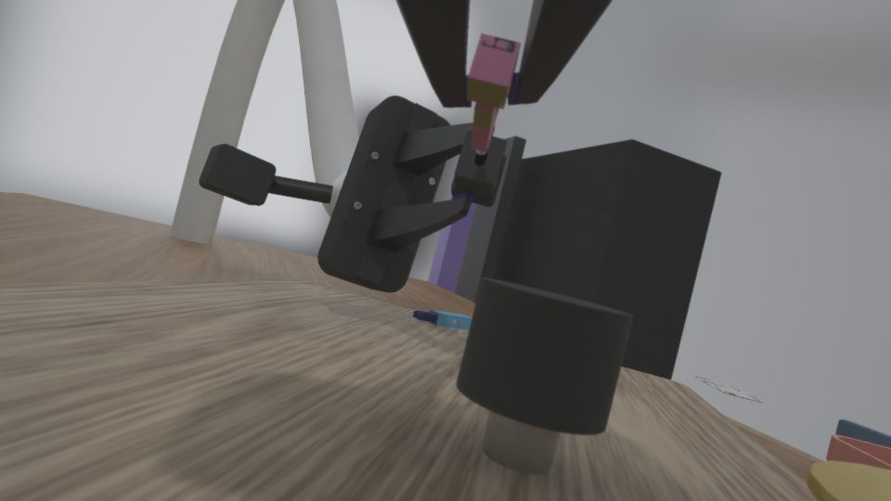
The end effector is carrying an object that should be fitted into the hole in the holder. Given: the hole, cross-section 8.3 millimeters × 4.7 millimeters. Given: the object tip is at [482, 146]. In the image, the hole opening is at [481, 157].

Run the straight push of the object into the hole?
Yes. It's lined up and straight, so slide it straight in.

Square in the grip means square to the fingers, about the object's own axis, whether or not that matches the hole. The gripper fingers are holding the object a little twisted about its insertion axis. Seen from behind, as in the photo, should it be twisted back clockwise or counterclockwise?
Counterclockwise

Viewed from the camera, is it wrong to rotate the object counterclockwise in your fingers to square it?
No
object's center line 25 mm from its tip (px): [486, 118]
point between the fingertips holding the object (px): [489, 101]
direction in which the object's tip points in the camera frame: [0.02, 0.21, 0.98]
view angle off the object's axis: 24 degrees
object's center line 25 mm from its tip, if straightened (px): [486, 118]
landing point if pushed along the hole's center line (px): [481, 157]
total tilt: 0 degrees
